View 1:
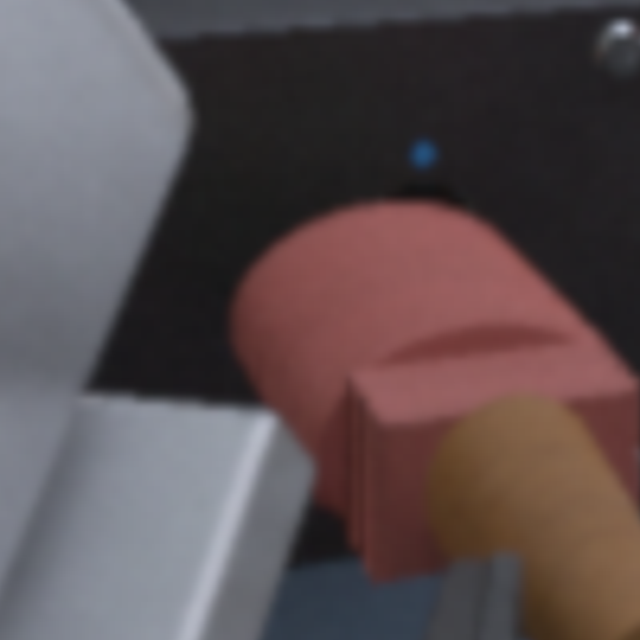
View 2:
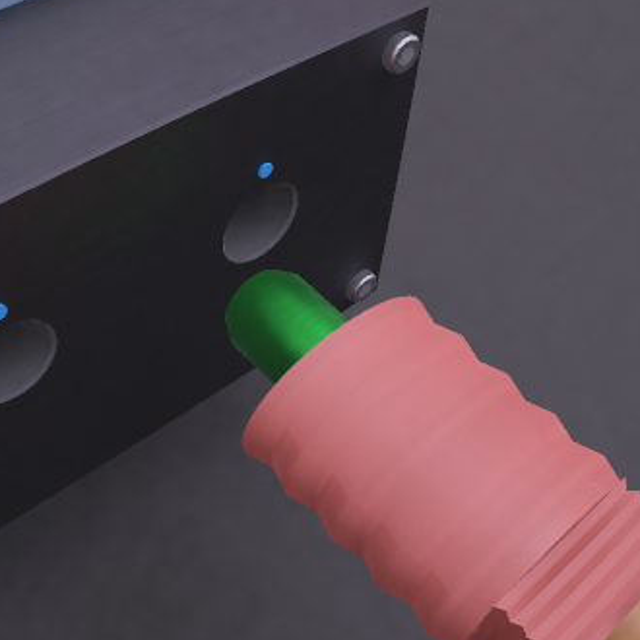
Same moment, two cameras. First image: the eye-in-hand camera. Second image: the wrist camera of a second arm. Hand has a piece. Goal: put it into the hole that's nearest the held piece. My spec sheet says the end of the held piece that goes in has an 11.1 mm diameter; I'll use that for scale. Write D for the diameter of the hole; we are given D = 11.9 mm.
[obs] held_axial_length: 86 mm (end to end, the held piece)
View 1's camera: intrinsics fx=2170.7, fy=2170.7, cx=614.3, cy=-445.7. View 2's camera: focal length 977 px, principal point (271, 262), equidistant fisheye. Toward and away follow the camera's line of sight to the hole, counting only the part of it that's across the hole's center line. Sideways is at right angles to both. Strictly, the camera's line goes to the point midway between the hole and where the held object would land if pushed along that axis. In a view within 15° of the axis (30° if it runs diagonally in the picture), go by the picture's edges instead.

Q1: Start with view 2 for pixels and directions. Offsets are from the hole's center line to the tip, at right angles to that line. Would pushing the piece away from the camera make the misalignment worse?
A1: No
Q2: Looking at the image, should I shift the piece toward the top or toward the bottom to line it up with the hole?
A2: Shift it toward the top of the image.
